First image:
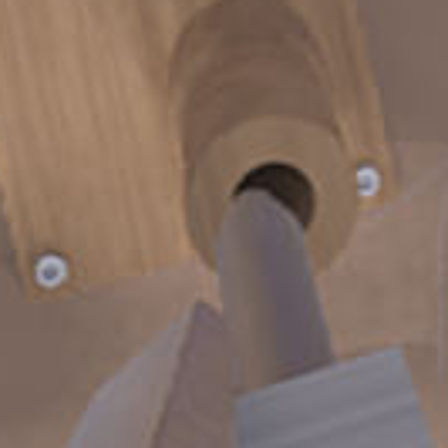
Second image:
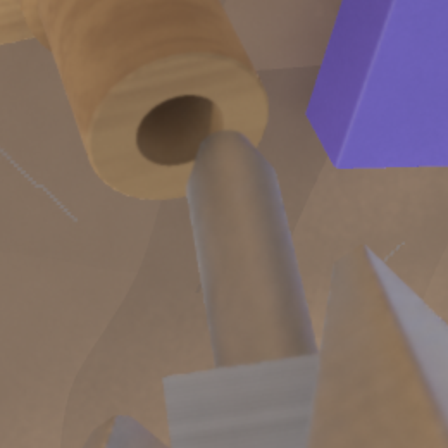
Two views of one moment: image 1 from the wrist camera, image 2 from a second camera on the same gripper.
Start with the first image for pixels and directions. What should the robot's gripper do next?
Swing the grasped cylinder's tail end 9 degrees closer to the camera, pivoting on its tip. Move the grasped cylinder 0.0027 m right and 0.0032 m farther from the camera. Then guide it straight in.
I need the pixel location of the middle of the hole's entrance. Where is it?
(273, 204)
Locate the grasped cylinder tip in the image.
(252, 211)
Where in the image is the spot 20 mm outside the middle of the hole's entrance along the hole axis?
(291, 289)
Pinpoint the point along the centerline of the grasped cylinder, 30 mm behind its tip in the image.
(292, 410)
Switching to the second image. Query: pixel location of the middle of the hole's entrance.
(180, 130)
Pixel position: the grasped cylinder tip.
(224, 148)
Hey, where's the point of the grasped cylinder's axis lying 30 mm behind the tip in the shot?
(266, 360)
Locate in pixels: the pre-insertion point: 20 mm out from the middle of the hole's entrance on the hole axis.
(230, 249)
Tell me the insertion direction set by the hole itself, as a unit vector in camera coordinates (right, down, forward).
[-0.31, -0.59, 0.74]
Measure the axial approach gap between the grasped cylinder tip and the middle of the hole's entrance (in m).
0.0074 m
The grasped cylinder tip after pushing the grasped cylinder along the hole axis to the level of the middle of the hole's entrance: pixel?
(205, 108)
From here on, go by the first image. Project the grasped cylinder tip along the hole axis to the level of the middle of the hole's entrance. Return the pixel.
(247, 184)
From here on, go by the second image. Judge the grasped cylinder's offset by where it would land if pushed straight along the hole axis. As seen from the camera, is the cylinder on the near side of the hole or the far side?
near
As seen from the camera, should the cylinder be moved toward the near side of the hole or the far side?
far
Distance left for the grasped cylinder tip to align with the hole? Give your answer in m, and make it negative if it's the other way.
0.0038
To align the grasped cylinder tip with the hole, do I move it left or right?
left
